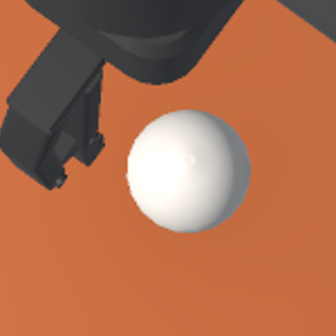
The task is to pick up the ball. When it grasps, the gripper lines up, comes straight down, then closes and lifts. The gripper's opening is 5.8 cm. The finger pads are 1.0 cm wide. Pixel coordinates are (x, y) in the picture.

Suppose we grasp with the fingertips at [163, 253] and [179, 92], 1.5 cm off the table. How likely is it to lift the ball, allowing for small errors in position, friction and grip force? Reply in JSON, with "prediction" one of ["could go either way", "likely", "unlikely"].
{"prediction": "likely"}
